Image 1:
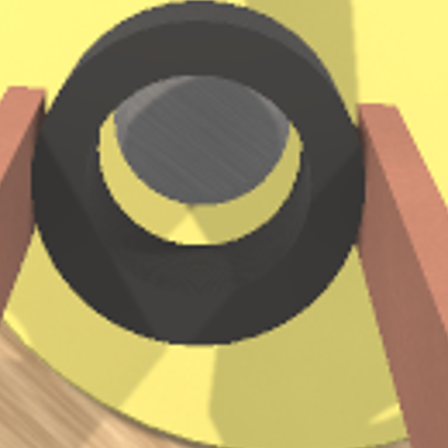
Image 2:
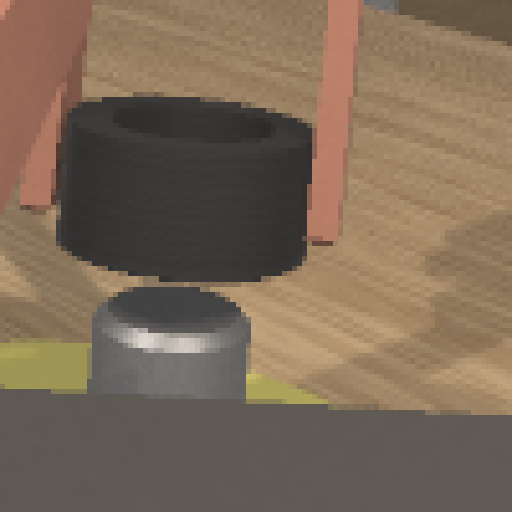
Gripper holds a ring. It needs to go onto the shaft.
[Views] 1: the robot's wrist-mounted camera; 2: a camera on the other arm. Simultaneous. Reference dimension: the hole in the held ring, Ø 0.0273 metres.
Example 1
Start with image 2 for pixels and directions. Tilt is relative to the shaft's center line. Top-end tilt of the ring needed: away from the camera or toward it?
The top end needs tilting 3° toward the camera.
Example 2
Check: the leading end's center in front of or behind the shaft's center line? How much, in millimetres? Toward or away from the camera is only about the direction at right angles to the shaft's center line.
behind, 2.1 mm
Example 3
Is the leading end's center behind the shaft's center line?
yes
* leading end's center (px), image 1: (199, 147)
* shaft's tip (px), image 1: (202, 120)
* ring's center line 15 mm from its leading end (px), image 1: (198, 176)
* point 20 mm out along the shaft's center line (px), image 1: (200, 145)
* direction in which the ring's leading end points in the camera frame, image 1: [0.03, -0.15, 0.99]
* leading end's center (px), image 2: (181, 245)
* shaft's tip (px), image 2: (173, 308)
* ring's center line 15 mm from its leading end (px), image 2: (190, 152)
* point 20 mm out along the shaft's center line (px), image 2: (184, 186)
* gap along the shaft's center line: 9.8 mm
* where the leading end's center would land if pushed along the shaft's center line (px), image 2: (176, 303)
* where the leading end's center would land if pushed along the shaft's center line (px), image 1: (200, 135)
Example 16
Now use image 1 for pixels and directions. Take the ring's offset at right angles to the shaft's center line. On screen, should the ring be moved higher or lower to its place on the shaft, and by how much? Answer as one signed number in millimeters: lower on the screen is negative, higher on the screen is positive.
+2.1 mm
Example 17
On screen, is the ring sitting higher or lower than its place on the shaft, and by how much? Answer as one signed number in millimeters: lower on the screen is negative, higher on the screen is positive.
-2.1 mm
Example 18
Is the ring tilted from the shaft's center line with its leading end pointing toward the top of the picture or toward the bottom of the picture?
up
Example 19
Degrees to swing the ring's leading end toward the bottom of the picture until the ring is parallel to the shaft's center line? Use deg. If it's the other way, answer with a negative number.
+4
